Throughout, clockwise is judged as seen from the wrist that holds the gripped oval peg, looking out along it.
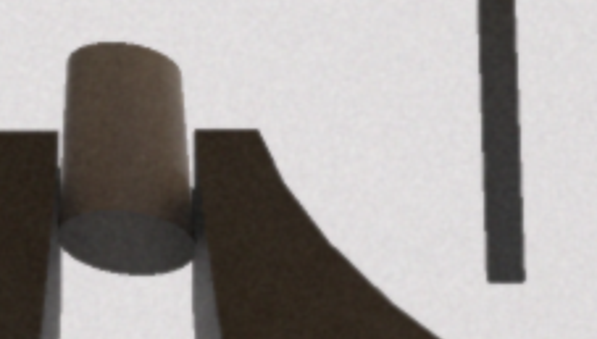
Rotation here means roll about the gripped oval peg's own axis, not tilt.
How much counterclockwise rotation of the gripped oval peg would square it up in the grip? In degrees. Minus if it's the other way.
9.9

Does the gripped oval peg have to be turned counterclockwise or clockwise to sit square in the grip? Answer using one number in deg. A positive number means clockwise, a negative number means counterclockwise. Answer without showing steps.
-9.9
